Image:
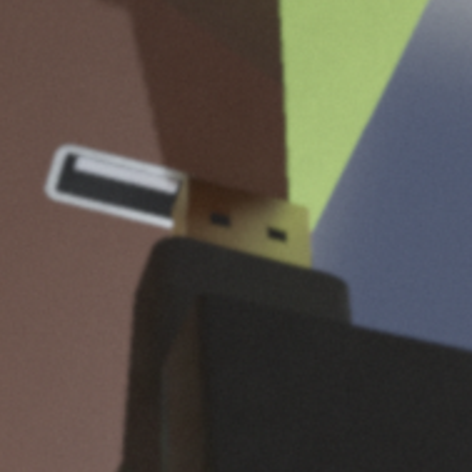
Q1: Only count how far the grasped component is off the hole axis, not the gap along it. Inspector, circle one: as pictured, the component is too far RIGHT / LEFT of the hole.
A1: Right
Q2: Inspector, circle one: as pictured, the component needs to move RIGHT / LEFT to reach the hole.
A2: Left
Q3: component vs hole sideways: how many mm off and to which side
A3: 10.8 mm, right
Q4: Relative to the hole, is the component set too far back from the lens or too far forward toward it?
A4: Too far back from the lens, 2.0 mm.
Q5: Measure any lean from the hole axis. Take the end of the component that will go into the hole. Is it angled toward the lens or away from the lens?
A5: Away from the lens
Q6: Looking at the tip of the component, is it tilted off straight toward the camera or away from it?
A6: Away
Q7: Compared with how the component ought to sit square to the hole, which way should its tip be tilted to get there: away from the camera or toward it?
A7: Toward it
